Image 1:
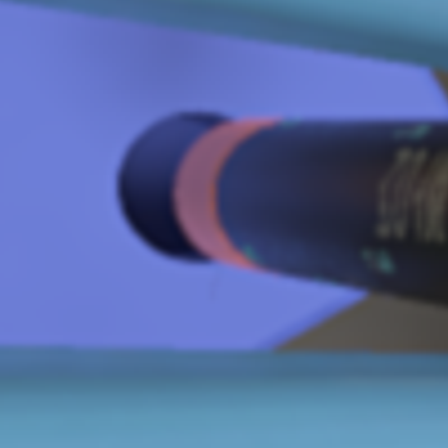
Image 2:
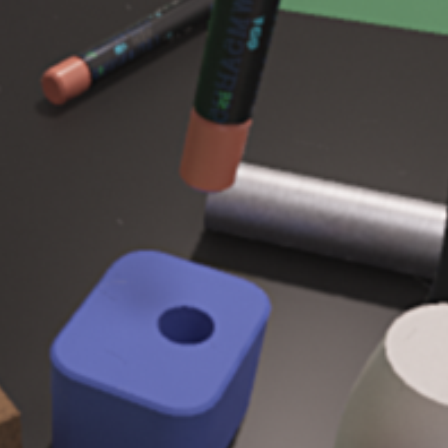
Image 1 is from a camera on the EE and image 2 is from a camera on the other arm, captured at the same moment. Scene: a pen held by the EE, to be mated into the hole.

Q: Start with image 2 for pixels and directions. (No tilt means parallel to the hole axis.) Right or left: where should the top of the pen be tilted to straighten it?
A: left
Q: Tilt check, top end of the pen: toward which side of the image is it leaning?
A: Right
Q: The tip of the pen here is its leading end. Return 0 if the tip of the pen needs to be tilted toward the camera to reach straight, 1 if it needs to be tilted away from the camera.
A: 1
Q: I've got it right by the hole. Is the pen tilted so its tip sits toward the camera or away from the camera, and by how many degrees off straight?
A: Tip toward the camera, 4°
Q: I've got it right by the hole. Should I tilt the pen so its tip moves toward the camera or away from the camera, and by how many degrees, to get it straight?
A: Tip away from the camera, 4°
